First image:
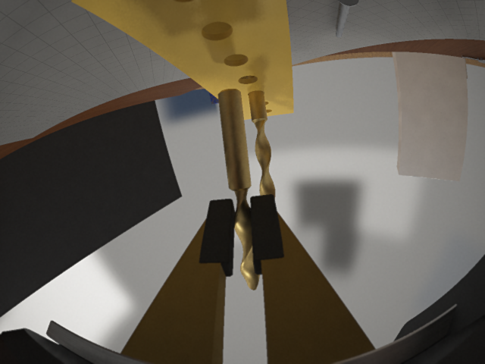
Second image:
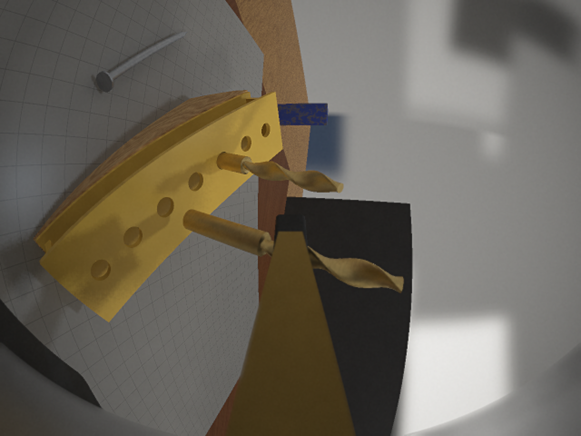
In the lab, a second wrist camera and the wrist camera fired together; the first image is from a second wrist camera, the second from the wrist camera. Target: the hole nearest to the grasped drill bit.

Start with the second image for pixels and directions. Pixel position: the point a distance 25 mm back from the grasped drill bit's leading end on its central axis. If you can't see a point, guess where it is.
[240, 236]
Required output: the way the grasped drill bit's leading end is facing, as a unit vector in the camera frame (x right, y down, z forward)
[-0.91, -0.24, 0.34]
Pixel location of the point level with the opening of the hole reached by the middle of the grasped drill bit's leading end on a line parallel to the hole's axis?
[174, 211]
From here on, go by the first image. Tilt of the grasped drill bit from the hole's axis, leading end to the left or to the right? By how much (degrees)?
0°
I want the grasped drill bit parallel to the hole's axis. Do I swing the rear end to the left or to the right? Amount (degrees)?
0°
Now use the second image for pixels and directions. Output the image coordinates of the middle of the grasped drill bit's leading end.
[188, 218]
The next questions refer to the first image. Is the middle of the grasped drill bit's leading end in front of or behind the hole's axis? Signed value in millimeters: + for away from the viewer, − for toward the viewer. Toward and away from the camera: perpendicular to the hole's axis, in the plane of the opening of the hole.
4
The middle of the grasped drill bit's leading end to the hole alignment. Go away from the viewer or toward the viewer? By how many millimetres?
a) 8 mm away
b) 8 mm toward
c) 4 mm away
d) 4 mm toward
d
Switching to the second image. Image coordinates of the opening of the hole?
[165, 207]
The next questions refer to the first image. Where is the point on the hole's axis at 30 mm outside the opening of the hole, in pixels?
[245, 142]
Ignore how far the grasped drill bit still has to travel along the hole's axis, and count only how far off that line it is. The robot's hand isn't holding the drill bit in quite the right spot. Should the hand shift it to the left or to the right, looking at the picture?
It should shift it to the right.
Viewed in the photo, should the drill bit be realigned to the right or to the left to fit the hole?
Right
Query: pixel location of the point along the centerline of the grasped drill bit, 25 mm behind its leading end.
[237, 161]
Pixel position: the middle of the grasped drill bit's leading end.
[229, 91]
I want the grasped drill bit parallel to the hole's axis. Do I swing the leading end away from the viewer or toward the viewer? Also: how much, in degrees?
away, 6°
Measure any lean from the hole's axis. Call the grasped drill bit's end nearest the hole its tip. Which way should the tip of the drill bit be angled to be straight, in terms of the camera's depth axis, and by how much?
Away from the camera, 6°
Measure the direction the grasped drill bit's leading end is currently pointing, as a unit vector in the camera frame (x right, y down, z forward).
[-0.11, -0.98, -0.16]
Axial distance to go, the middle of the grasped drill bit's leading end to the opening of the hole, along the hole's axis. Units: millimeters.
11 mm
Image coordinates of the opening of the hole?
[236, 60]
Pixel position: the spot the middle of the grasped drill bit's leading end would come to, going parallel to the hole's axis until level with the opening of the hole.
[226, 66]
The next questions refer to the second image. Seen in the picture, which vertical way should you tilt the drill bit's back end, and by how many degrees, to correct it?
Down, 4°
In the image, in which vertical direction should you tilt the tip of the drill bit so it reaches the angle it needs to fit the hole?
Up
